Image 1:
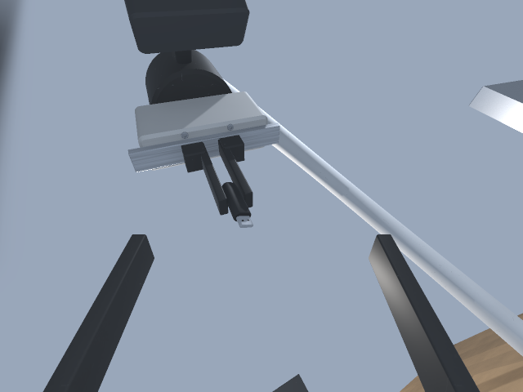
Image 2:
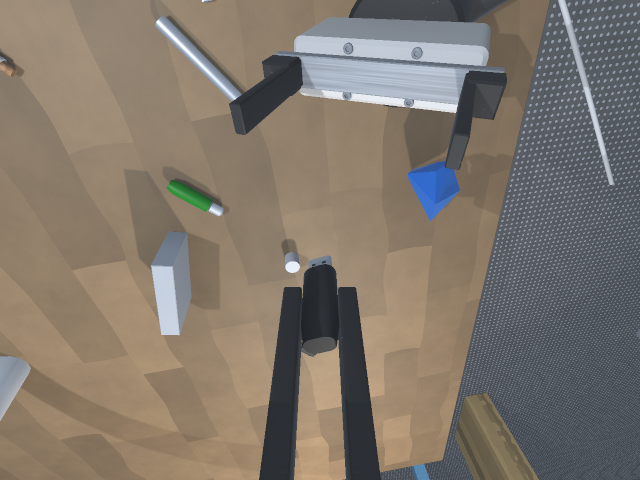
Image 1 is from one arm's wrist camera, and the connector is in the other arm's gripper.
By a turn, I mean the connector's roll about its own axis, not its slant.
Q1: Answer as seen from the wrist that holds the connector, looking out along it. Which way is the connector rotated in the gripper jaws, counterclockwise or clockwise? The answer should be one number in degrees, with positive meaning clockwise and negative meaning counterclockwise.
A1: -20
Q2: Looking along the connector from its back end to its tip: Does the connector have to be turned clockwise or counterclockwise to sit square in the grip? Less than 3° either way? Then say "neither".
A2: Clockwise
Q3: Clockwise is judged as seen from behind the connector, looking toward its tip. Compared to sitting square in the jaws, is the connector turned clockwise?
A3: No
